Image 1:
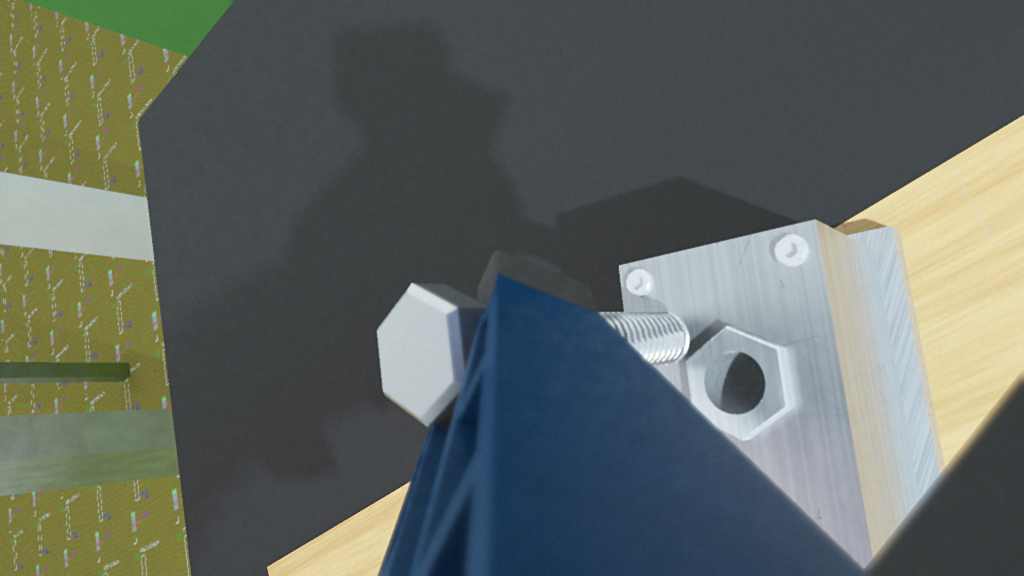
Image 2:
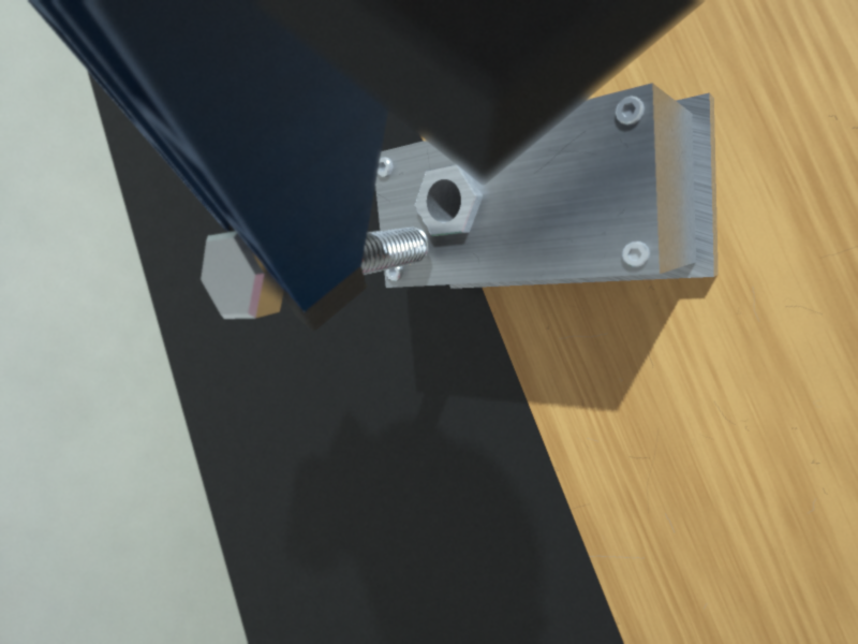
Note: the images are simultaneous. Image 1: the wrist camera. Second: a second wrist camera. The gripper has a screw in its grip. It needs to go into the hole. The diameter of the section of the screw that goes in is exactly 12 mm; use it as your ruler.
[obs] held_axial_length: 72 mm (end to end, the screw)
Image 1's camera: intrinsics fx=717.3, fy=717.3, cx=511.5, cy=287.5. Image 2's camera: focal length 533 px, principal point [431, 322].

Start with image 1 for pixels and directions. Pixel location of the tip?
[666, 338]
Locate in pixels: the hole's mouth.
[733, 382]
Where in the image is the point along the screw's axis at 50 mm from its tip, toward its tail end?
[514, 347]
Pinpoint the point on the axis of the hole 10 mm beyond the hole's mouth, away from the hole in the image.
[713, 383]
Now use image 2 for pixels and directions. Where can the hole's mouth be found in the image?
[443, 200]
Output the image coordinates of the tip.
[414, 245]
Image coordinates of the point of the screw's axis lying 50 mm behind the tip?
[302, 264]
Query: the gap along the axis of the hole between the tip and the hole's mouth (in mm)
3 mm
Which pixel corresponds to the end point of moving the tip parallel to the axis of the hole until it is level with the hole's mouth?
[419, 244]
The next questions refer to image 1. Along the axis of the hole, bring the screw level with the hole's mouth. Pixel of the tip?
[672, 338]
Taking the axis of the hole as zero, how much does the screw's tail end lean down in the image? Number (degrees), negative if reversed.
4
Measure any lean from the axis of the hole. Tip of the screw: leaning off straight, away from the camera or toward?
Toward
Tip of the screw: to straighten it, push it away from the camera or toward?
Away
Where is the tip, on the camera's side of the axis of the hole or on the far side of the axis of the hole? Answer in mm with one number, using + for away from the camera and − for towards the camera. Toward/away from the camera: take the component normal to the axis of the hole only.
14
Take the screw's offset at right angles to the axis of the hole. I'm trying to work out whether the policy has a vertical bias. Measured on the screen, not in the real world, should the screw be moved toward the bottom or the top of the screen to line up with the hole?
Bottom
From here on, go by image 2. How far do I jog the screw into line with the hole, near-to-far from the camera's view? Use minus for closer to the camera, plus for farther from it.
-10 mm
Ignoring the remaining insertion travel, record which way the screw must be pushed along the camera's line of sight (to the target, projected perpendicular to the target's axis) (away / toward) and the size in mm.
Toward, 10 mm
